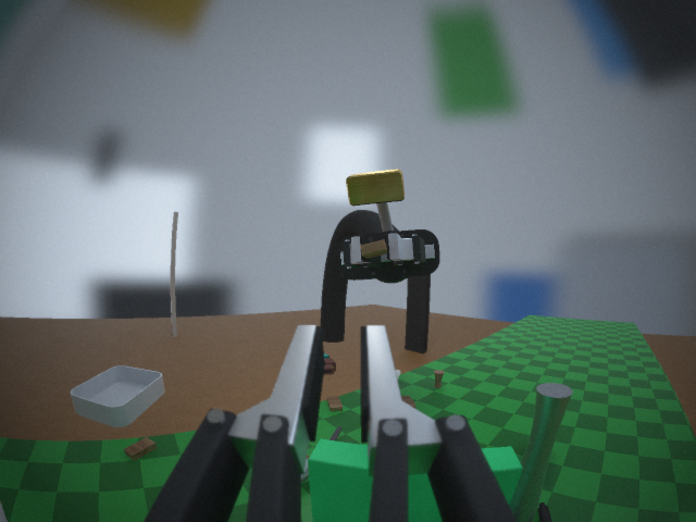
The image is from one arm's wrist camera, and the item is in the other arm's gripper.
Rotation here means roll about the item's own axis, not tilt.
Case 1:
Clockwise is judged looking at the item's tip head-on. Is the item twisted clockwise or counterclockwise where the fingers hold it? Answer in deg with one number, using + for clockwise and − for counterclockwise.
-10

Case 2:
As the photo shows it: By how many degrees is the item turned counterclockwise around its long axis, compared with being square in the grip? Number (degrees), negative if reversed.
10

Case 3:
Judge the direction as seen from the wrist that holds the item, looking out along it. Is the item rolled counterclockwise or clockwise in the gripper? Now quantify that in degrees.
Clockwise, 10°

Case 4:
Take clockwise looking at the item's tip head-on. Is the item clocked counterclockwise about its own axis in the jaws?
Yes
